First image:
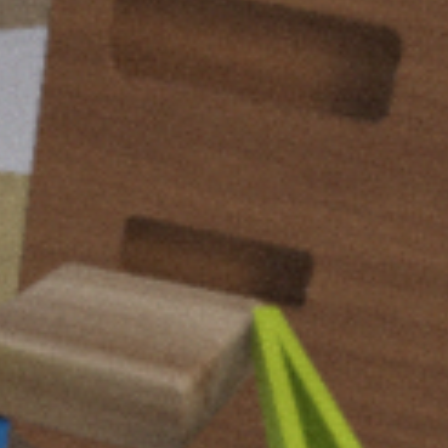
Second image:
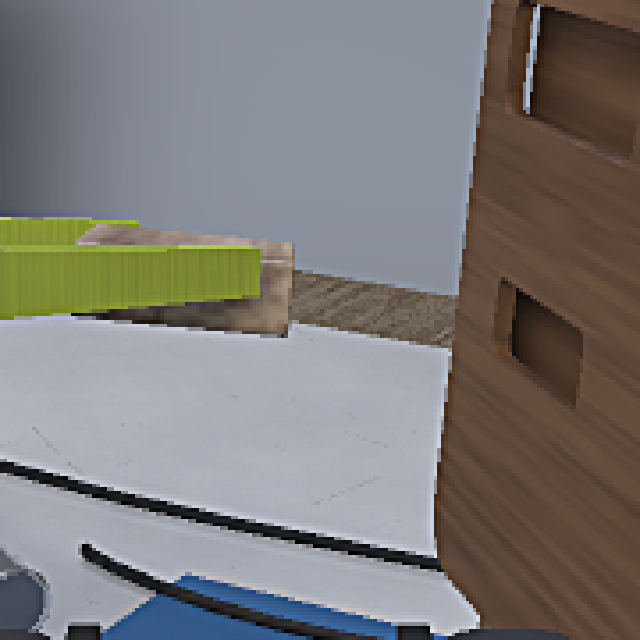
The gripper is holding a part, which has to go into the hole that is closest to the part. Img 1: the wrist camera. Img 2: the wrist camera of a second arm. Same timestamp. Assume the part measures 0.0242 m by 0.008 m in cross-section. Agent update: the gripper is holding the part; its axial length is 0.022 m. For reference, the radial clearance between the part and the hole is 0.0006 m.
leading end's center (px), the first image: (159, 314)
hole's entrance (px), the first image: (214, 264)
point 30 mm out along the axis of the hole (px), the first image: (181, 371)
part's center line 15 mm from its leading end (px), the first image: (98, 366)
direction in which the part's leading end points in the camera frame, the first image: [0.45, -0.32, 0.83]
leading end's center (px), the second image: (291, 288)
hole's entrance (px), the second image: (535, 343)
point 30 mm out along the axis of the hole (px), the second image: (268, 338)
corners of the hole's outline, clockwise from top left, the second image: (499, 275), (585, 333), (574, 418), (490, 352)
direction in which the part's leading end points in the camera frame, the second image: [1.00, 0.10, 0.00]
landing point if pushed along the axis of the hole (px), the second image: (528, 293)
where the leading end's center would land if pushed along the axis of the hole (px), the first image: (193, 226)

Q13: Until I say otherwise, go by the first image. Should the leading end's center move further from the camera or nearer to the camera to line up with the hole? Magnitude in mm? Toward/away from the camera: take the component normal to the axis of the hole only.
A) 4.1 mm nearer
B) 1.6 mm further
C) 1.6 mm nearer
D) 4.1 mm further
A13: D

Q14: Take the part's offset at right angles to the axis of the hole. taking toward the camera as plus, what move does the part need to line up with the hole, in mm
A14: -4.1 mm

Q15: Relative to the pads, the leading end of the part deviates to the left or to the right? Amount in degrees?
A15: 26° right

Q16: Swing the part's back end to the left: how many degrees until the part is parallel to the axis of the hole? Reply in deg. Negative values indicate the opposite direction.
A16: -15

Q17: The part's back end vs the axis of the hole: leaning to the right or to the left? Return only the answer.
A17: left

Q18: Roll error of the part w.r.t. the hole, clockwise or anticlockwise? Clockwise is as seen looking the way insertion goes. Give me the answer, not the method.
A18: anticlockwise

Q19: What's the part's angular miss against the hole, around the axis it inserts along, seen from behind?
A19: 7 degrees counterclockwise
